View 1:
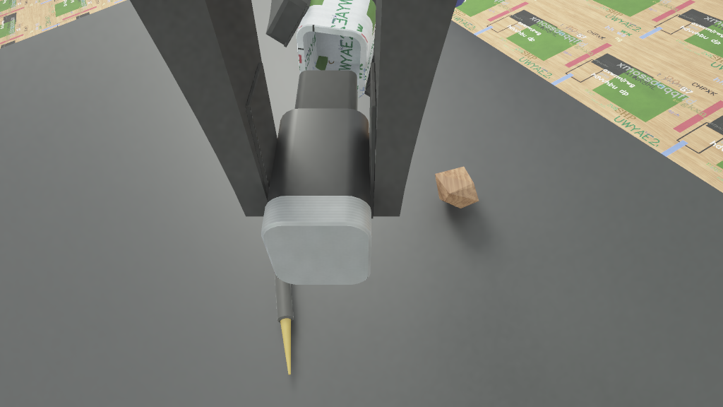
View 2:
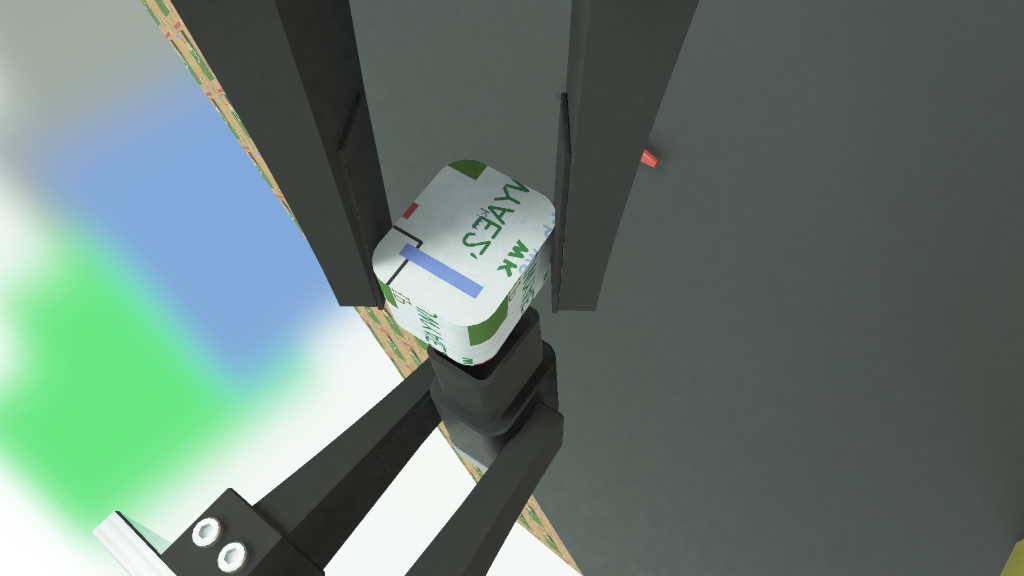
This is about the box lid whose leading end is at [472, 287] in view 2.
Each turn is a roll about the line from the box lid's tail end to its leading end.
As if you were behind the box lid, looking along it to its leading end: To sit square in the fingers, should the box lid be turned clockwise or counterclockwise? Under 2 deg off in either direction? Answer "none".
counterclockwise

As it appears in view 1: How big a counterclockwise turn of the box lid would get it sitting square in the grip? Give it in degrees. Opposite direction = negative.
-31

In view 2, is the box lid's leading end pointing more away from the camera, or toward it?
away

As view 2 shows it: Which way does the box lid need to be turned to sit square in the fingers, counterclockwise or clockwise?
counterclockwise
